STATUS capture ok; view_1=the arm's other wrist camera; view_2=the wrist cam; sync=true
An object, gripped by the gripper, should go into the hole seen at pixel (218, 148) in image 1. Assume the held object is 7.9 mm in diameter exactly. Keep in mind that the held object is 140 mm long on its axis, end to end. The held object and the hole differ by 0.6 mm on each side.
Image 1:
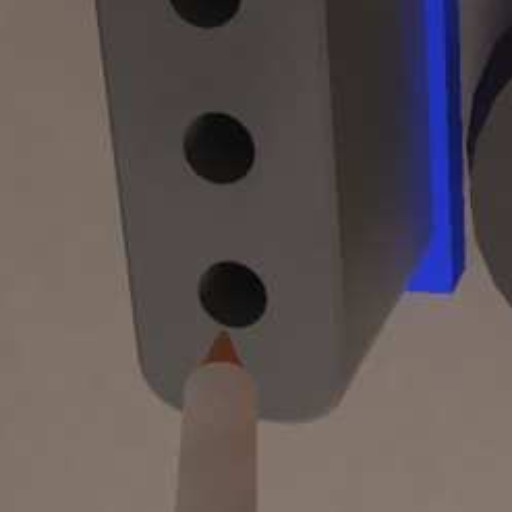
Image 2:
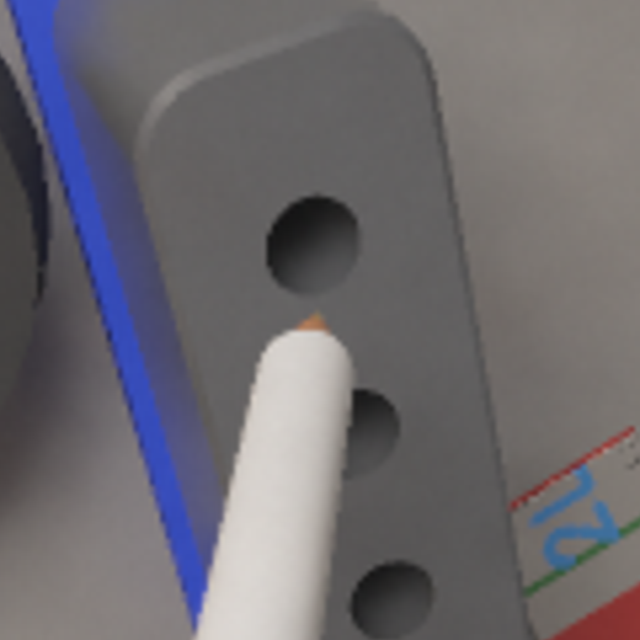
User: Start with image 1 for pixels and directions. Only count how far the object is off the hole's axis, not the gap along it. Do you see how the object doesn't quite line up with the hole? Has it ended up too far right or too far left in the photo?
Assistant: It's ended up too far right.

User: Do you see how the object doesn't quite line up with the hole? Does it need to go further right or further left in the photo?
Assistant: It needs to go further left.

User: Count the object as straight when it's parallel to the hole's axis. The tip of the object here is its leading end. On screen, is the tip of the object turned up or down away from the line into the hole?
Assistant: up

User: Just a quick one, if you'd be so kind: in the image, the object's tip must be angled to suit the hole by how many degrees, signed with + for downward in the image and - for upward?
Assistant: +3°

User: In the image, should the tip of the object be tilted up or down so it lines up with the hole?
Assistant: down

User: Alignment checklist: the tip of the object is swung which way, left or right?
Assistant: left

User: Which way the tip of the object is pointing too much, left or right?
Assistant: It points too much to the left.

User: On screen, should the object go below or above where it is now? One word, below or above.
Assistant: above

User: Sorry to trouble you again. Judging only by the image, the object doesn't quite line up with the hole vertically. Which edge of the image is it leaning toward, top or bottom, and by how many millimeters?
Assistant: Bottom, 17.8 mm
